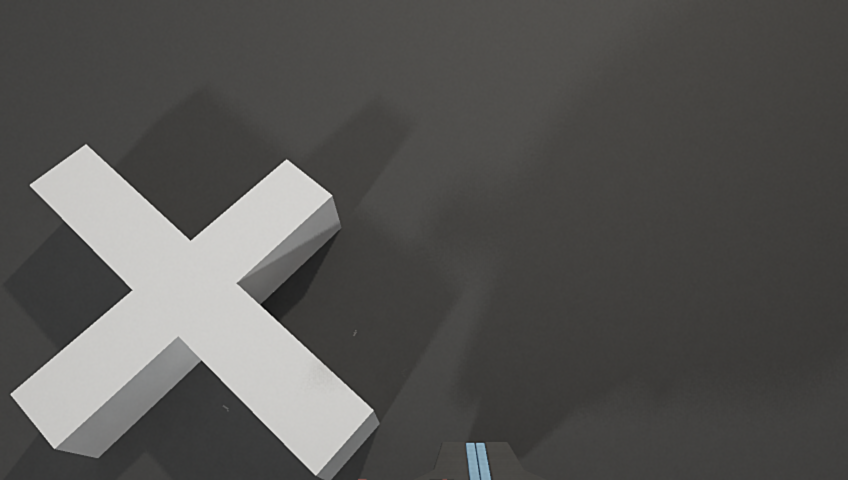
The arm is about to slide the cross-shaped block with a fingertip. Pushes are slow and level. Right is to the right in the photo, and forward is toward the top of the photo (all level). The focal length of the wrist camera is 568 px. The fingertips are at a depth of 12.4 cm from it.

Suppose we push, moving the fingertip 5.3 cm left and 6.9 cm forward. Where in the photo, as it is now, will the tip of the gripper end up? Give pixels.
[271, 198]

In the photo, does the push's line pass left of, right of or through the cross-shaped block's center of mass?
Right of it

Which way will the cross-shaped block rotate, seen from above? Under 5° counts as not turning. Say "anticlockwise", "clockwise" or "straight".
anticlockwise
